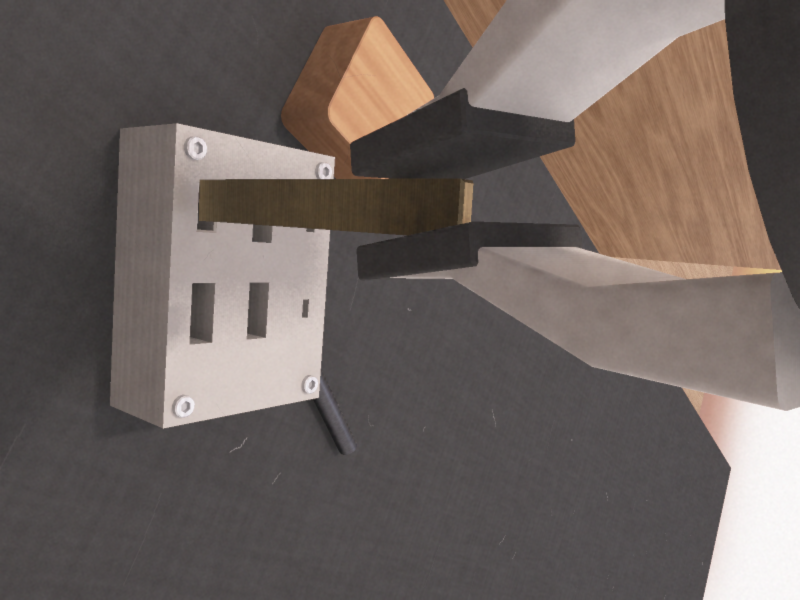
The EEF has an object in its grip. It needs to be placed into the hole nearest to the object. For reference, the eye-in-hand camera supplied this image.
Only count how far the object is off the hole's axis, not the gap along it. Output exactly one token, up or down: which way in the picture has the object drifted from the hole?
up
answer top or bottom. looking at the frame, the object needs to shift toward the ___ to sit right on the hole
bottom
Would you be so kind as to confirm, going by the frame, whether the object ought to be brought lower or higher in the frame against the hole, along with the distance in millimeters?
Lower, 2.0 mm
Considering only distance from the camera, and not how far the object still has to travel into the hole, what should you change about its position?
Move it farther from the camera
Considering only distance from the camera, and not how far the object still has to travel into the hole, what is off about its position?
It is too close to the camera
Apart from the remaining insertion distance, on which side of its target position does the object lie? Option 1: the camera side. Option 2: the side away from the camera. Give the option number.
1
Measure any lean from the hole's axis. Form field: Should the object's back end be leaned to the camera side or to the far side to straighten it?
The back end should be leaned 2° to the far side.
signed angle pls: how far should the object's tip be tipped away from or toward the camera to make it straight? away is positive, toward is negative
-2°
